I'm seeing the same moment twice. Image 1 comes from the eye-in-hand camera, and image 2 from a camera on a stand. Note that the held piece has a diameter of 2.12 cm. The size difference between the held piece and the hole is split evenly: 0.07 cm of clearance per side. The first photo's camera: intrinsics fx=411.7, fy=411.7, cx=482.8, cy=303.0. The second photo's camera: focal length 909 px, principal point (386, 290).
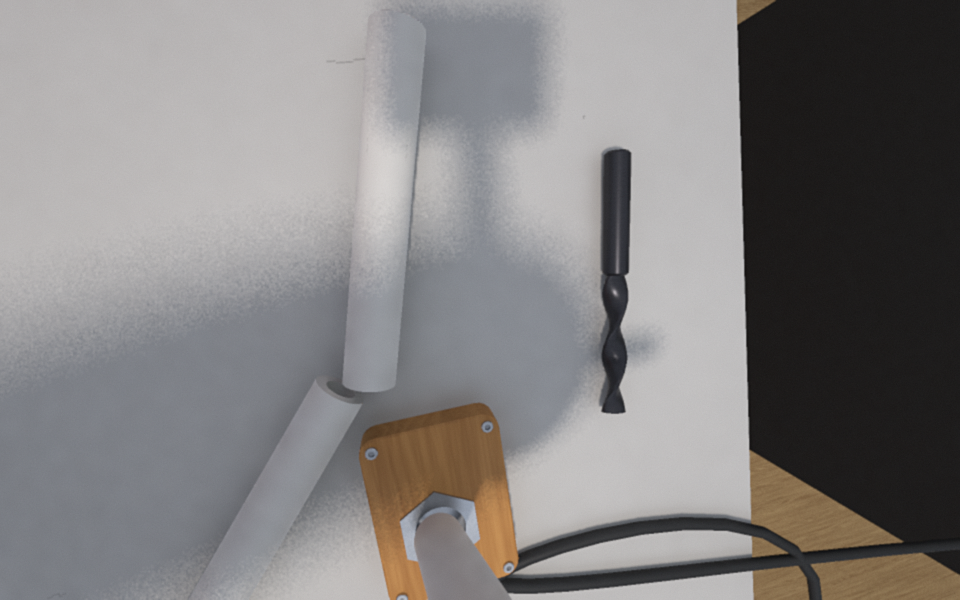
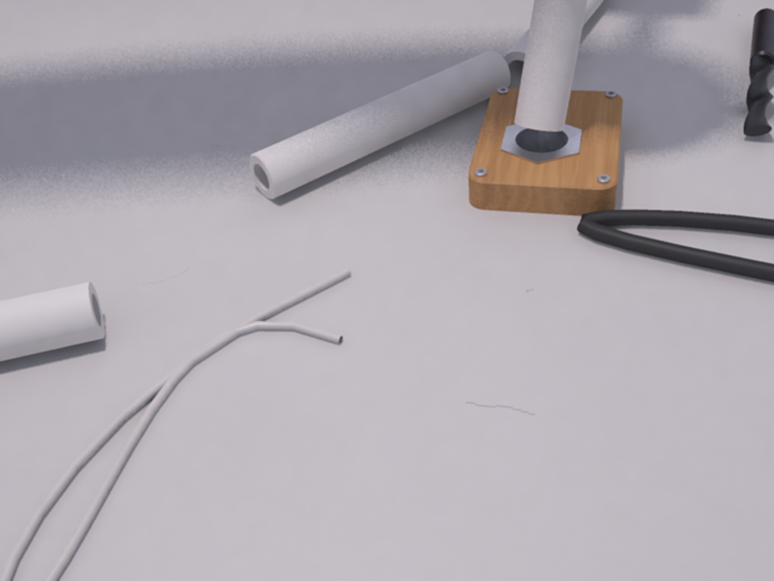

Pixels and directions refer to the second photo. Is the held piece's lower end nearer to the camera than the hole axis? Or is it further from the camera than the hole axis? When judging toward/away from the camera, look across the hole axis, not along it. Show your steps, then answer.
The second photo: tip at (538, 125), hole at (541, 139)
The first photo: tip at (438, 539), hole at (441, 530)
Let g be the gap along the axis, d the offset away from the second photo's camera, and s the offset to the right in the second photo
s ≈ -1.4 mm
In the second photo it looks 5.6 mm out along the axis: 0.86 g + 0.5 d = 5.6
In the first photo it looks 3.1 mm out along the axis: 0.61 g - 0.79 d - 0.08 s = 3.1
Solving: g = 6.0 mm, d = 0.9 mm
So: further
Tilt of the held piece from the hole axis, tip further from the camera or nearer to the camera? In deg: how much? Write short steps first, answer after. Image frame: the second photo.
If it were straight, the held piece would be seen about 60° from end-on
It's seen about 81° from end-on
Its rear end leans 81 - 60 = 21° further from the camera, so its tip points nearer to the camera
So: 21° nearer
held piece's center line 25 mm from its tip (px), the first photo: (448, 561)
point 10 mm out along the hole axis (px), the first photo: (443, 546)
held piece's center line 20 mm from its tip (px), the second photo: (547, 78)
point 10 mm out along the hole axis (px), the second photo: (542, 118)
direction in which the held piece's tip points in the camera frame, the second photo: [-0.11, 0.93, 0.35]
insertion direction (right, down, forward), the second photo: [0.08, 0.77, 0.63]
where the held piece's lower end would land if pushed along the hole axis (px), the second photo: (538, 138)
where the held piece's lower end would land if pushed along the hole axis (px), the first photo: (437, 530)
